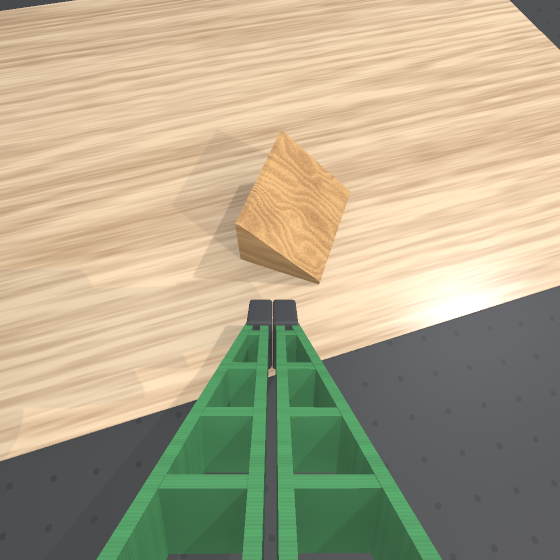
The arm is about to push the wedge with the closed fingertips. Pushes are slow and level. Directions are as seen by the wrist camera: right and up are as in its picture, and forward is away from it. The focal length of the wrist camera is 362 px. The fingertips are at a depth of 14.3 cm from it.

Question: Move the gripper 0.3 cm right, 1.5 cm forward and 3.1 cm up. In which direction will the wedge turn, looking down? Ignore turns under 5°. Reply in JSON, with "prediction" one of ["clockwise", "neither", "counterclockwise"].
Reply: {"prediction": "neither"}

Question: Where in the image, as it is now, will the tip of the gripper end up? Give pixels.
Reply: (280, 246)

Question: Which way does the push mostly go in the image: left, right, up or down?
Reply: up

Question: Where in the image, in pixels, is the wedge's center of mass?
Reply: (288, 210)

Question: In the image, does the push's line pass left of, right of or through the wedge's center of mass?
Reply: Through it

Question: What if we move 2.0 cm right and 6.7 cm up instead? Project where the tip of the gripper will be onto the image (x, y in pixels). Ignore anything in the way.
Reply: (322, 150)
